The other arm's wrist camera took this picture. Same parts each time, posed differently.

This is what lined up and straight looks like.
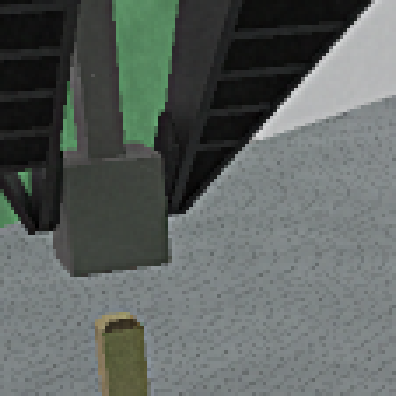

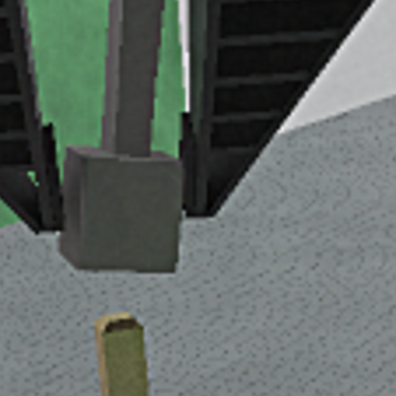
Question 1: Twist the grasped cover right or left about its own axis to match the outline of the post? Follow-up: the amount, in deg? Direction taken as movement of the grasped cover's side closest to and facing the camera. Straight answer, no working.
0°

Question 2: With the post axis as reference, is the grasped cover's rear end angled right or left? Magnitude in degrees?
10° right

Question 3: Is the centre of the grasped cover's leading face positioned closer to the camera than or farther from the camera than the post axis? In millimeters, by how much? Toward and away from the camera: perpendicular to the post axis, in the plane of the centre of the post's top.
3.8 mm closer

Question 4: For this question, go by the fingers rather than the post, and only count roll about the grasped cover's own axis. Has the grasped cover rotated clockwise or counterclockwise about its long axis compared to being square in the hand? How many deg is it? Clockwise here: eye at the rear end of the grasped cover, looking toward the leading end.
11° counterclockwise

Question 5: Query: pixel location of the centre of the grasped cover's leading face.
[116, 262]

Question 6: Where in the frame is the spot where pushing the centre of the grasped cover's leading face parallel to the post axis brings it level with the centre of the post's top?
[122, 322]

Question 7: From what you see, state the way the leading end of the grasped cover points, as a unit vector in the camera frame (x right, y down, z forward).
[-0.10, 0.98, 0.18]

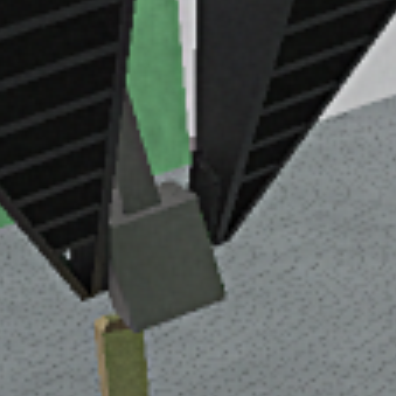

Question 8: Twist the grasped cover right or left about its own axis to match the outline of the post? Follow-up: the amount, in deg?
0°

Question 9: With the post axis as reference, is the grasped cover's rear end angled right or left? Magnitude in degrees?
12° left

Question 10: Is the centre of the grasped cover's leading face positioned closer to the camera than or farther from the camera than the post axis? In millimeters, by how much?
2.0 mm closer

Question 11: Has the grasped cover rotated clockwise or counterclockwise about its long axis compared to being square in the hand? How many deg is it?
7° clockwise

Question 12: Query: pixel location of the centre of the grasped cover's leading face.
[169, 303]

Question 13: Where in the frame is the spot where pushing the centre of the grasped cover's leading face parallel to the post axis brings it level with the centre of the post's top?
[169, 314]

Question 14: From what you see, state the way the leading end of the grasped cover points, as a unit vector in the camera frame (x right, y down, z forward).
[0.25, 0.91, 0.33]

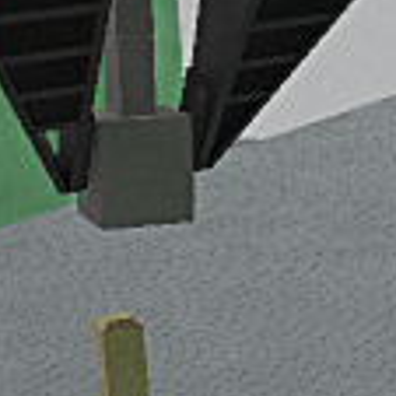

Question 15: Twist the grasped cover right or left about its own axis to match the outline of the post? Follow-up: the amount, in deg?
3° left

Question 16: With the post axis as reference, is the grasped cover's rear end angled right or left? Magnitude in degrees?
3° right

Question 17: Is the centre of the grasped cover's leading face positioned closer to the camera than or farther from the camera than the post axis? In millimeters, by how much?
8.1 mm farther

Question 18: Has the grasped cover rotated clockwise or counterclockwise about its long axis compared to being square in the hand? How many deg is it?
0°

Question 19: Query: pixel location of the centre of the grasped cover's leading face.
[135, 217]

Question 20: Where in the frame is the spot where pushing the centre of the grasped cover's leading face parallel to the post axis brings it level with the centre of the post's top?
[143, 301]

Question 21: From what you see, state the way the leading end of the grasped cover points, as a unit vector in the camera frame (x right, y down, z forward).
[0.01, 0.97, 0.25]

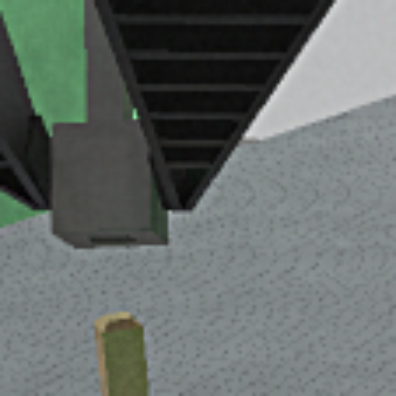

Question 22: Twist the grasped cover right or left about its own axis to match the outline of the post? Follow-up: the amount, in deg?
23° right

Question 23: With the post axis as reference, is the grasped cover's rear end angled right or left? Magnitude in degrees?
5° right

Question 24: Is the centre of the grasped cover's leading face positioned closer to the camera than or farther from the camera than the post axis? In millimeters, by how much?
2.0 mm closer

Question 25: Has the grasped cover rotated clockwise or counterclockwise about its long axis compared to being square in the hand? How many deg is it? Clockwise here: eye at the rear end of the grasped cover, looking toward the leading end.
2° clockwise

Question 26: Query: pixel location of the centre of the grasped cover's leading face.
[112, 239]

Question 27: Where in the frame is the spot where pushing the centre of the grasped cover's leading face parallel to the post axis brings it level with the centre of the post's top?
[120, 319]

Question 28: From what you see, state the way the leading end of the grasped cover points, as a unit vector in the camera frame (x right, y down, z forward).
[0.03, 0.99, -0.12]
